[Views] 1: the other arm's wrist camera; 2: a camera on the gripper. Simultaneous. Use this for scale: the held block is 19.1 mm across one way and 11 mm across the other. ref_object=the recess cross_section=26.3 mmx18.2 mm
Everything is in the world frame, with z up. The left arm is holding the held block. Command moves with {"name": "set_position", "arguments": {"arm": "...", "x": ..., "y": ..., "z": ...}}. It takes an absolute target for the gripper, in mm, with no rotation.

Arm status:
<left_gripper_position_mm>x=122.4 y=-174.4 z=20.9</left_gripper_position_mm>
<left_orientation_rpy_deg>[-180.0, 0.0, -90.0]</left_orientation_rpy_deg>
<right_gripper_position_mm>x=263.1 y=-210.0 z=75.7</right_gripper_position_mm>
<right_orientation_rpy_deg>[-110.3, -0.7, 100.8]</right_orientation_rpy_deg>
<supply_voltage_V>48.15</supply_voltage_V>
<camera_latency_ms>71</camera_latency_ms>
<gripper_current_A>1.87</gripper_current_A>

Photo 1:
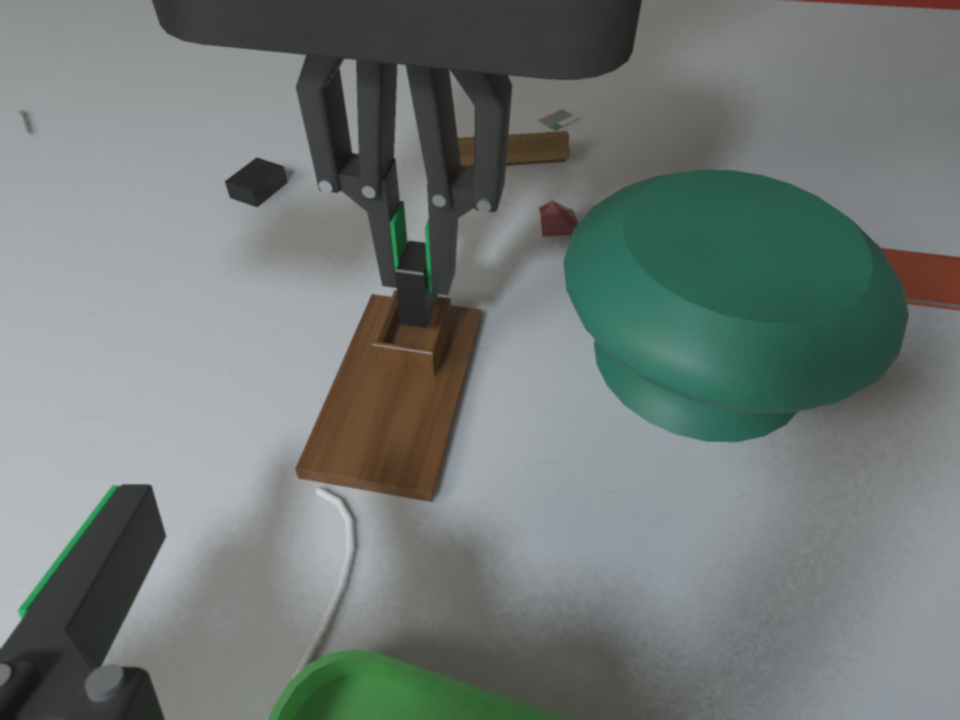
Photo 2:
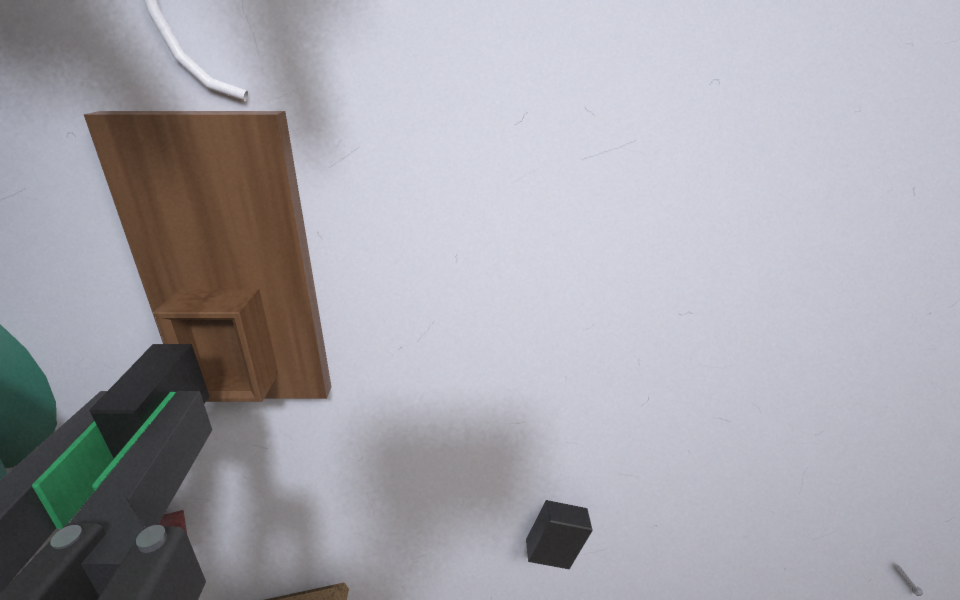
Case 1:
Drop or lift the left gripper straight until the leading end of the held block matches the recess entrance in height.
{"name": "set_position", "arguments": {"arm": "left", "x": 122.4, "y": -174.4, "z": 13.4}}
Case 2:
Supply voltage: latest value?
48.15 V
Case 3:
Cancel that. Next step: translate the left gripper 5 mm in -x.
{"name": "set_position", "arguments": {"arm": "left", "x": 117.4, "y": -174.4, "z": 20.9}}
